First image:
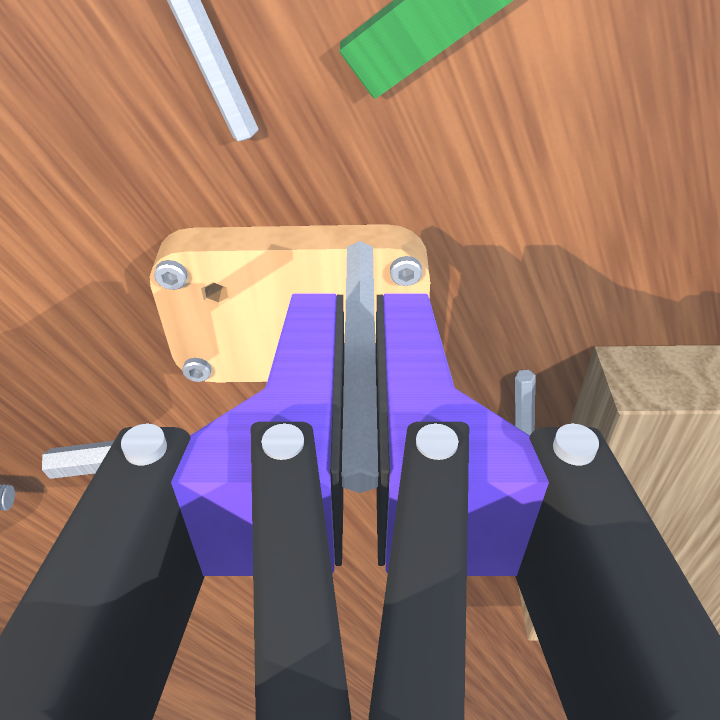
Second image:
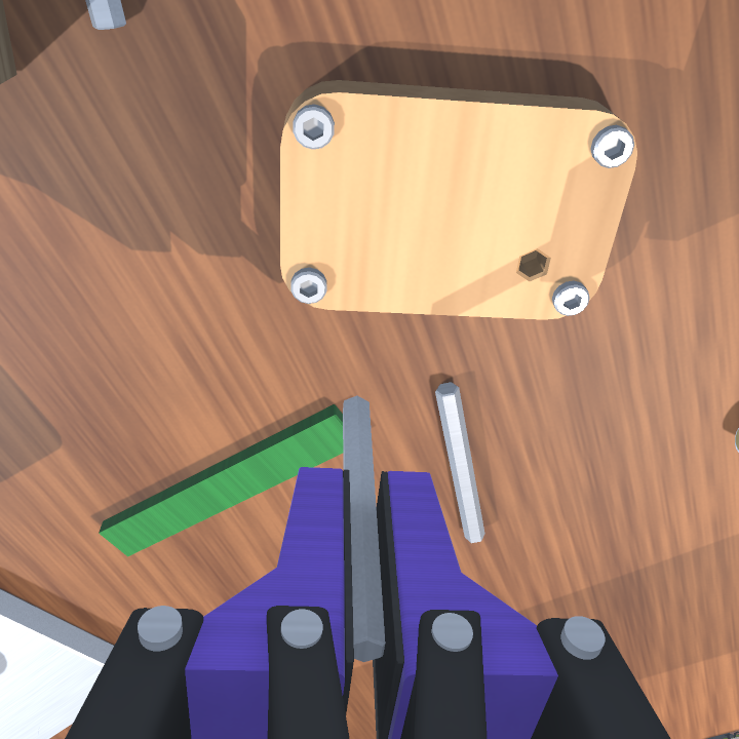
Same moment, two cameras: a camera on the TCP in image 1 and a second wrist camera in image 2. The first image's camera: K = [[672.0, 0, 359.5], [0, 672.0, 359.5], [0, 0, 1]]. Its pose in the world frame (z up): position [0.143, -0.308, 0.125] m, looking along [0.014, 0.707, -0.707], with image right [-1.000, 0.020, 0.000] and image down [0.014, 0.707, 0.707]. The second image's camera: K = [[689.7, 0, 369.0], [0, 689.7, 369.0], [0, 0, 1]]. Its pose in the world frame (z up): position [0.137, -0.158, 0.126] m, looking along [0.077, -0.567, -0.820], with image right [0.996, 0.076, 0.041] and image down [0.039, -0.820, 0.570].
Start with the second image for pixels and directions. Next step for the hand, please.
Move the gripped hex bit 38 mm to the right and 10 mm nearer to the camera. Then slide it straight in.
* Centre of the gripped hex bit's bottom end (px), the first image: [359, 252]
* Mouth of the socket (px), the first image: [215, 294]
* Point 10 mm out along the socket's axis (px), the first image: [208, 324]
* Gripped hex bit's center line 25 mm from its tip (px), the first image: [359, 347]
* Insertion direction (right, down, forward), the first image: [0.00, -0.71, 0.71]
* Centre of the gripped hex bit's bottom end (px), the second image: [355, 406]
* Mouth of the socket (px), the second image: [533, 265]
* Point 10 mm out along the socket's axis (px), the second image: [546, 290]
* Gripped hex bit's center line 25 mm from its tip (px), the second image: [359, 504]
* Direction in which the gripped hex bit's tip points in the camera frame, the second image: [-0.04, -0.57, 0.82]
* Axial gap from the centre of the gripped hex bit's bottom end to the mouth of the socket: 16 mm
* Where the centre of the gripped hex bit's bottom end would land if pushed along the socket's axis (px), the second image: [353, 357]
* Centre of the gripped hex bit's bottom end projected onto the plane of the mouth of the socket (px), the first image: [359, 203]
